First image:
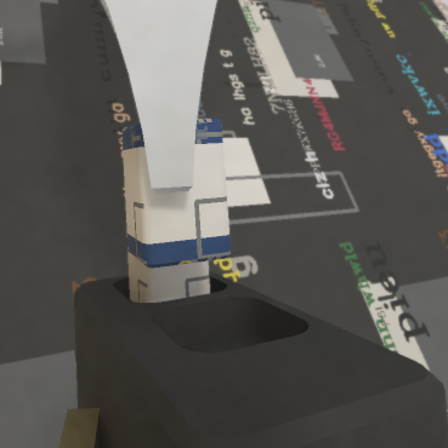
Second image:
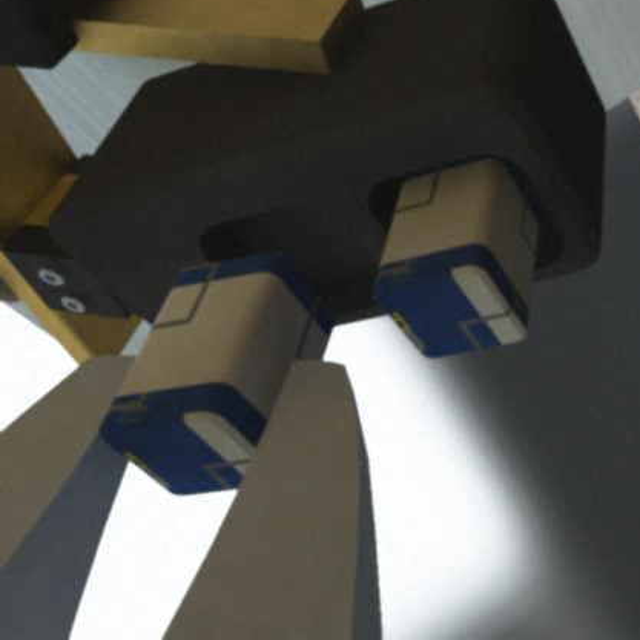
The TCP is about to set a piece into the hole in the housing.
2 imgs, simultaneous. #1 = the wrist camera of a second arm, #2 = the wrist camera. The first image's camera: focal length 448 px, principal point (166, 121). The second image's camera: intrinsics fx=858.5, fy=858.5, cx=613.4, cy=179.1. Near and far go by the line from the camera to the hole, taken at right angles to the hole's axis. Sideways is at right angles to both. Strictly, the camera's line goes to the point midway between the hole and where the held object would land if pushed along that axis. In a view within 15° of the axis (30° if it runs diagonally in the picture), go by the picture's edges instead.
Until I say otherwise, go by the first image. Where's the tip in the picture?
(177, 255)
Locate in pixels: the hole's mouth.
(225, 320)
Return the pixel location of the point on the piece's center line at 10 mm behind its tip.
(173, 194)
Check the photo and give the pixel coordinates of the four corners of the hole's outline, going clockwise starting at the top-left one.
(142, 312), (247, 293), (324, 329), (192, 359)
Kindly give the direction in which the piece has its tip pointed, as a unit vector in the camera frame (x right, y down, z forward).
[0.06, 0.99, -0.09]
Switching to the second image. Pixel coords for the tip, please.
(262, 294)
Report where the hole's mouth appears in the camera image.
(298, 267)
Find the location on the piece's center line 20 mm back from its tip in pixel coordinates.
(198, 444)
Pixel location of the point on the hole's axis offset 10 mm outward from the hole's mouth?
(276, 327)
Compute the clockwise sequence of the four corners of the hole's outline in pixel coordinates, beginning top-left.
(182, 233), (323, 195), (407, 299), (278, 329)
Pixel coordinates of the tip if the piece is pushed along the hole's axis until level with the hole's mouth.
(288, 231)
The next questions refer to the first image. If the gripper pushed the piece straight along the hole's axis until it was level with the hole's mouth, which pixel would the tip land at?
(181, 322)
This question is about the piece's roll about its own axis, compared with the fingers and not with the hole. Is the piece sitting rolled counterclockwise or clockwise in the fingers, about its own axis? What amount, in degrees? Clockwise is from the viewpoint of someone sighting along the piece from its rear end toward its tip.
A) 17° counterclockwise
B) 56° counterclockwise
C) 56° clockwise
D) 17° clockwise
A
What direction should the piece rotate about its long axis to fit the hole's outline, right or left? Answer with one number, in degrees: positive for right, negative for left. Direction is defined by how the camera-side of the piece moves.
4
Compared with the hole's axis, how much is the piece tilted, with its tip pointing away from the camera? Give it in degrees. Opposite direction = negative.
1
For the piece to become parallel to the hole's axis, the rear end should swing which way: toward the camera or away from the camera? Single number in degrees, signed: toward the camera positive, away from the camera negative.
-1
